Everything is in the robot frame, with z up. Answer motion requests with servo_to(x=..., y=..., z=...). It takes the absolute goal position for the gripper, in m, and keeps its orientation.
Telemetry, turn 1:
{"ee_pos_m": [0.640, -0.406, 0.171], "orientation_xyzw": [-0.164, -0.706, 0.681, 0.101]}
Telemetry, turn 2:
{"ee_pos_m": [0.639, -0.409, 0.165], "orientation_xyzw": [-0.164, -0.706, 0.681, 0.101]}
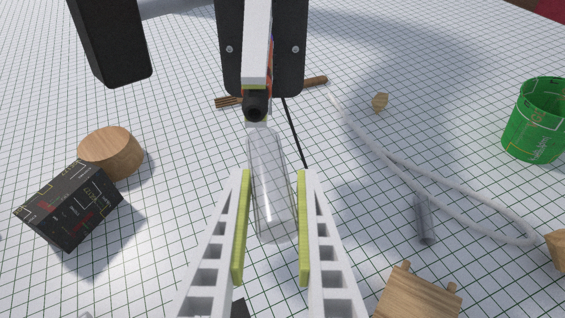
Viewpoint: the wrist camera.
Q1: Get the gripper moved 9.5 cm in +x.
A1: servo_to(x=0.734, y=-0.409, z=0.165)
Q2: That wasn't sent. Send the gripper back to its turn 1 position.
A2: servo_to(x=0.640, y=-0.406, z=0.171)
